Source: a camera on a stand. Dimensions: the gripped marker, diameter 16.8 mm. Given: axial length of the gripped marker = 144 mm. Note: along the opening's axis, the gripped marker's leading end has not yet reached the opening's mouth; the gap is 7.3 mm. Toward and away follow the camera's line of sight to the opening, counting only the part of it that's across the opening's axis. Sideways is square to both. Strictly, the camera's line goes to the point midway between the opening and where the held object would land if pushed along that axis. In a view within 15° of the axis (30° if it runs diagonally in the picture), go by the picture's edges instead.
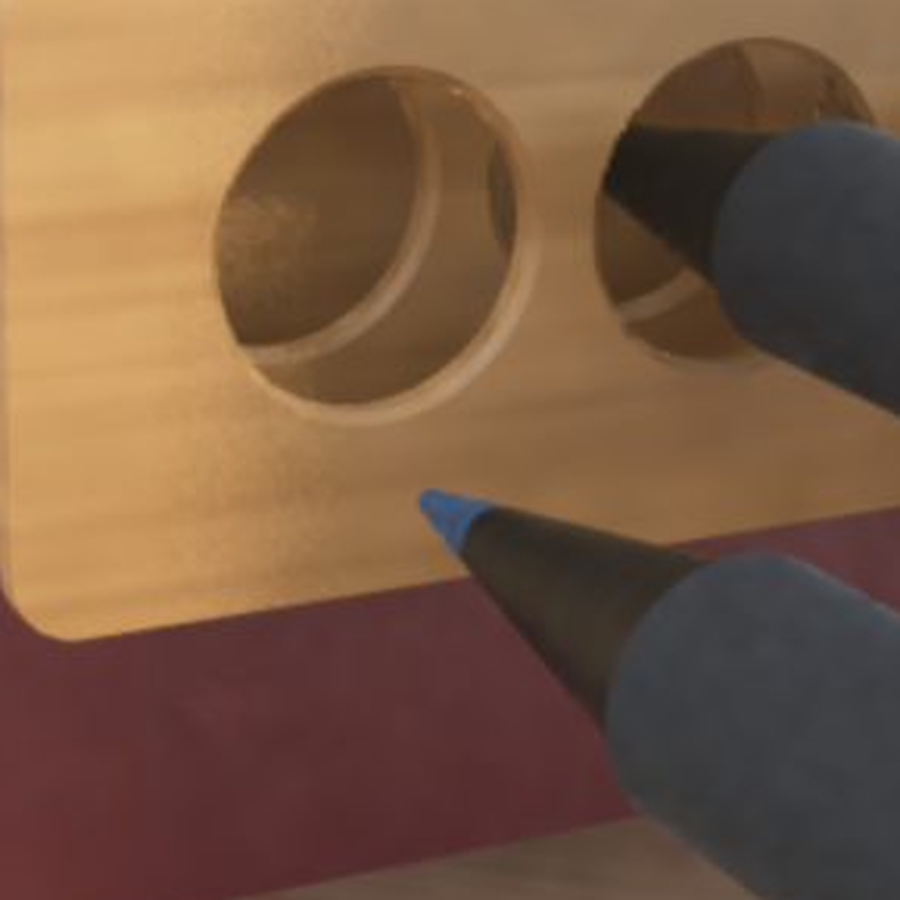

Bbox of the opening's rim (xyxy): [223, 76, 532, 415]

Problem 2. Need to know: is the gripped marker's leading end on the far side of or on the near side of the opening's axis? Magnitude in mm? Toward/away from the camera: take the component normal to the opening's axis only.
Far side, 8.7 mm

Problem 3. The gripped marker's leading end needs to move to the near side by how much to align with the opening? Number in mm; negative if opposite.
8.7

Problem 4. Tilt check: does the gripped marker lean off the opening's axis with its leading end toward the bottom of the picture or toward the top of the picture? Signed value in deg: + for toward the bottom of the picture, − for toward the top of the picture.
1
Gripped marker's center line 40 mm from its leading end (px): [770, 717]
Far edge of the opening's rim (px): [504, 325]
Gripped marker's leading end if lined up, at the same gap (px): [432, 275]
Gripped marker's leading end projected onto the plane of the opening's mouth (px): [379, 467]
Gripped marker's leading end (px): [428, 500]
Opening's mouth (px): [381, 248]
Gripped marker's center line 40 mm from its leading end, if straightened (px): [765, 725]
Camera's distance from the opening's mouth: 20.2 cm
